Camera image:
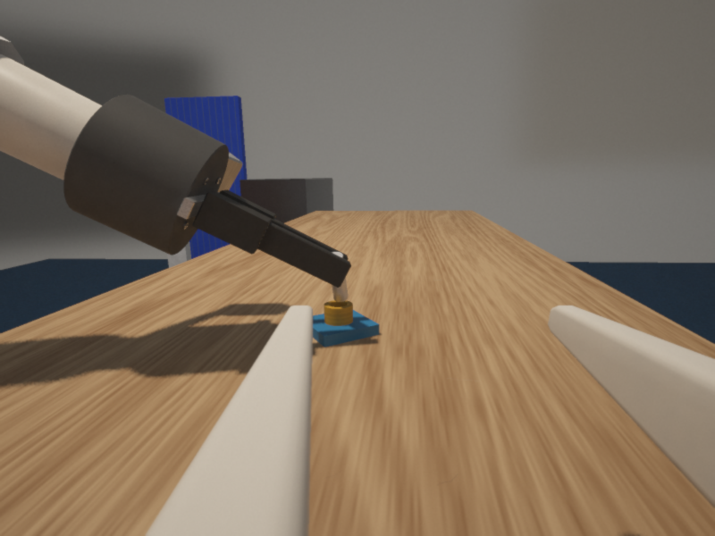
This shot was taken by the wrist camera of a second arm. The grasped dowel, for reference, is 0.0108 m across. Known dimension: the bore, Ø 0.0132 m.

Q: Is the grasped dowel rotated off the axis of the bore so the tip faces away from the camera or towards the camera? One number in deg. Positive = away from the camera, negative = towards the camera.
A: +21.0
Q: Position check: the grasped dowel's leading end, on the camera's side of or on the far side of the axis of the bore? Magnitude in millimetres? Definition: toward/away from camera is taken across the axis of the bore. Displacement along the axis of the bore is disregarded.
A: Hard to tell from this view: probably between 9.0 mm to the camera's side and 2.0 mm to the far side. I'd look again from closer, or from another side.
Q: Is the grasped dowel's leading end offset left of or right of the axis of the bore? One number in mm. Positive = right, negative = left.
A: +2.0
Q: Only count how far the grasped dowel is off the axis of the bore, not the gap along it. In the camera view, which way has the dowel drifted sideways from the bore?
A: To the right
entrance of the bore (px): x=338, y=304
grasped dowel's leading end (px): x=340, y=297
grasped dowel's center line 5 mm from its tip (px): x=340, y=291
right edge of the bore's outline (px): x=347, y=303
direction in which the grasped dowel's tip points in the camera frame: [0.08, 0.82, 0.56]
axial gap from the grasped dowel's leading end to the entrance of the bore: 5.1 mm
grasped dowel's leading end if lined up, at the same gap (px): x=338, y=297
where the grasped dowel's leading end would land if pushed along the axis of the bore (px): x=341, y=304
